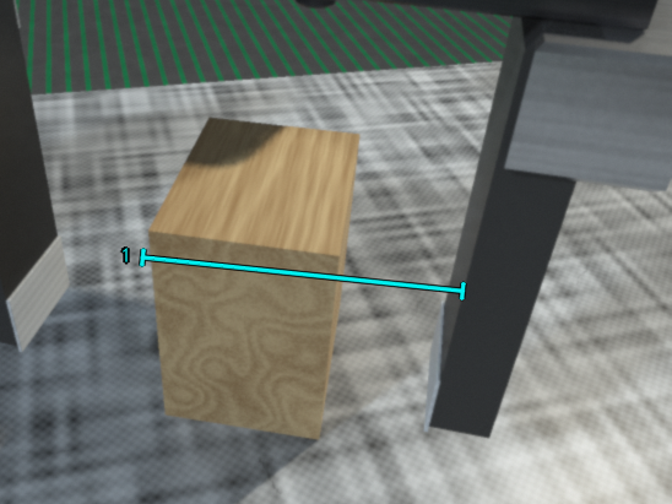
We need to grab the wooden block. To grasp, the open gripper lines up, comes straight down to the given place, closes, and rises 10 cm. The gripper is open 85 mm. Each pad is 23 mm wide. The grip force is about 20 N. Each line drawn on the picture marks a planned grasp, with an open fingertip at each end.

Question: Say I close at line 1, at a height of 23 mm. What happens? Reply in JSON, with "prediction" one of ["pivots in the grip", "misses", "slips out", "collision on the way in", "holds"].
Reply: {"prediction": "holds"}
